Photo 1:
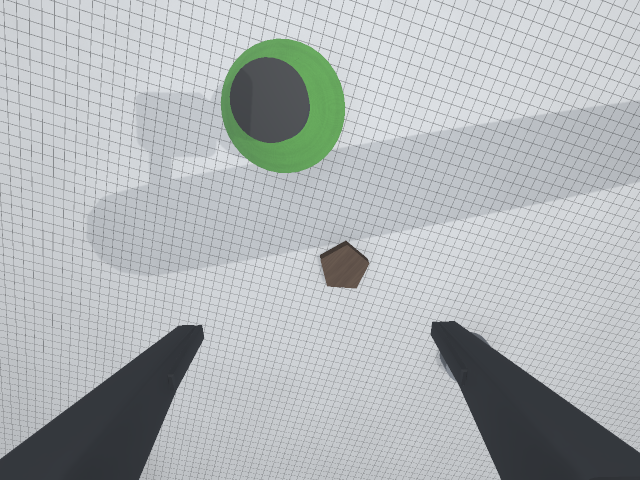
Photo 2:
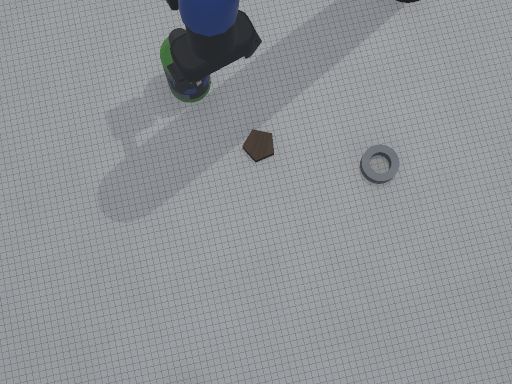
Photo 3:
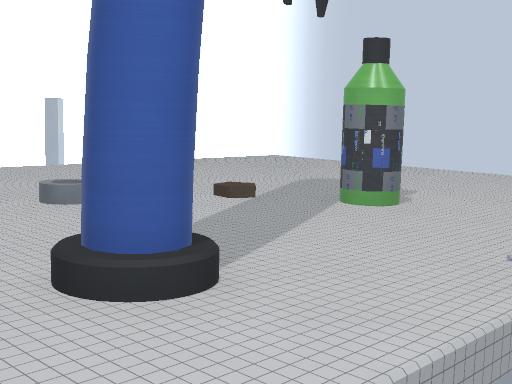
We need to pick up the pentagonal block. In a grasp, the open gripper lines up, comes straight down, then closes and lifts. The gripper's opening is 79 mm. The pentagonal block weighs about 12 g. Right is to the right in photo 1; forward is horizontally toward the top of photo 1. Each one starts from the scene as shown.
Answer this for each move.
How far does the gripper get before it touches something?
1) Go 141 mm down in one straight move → About 119 mm
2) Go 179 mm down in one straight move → About 118 mm
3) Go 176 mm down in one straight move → About 119 mm
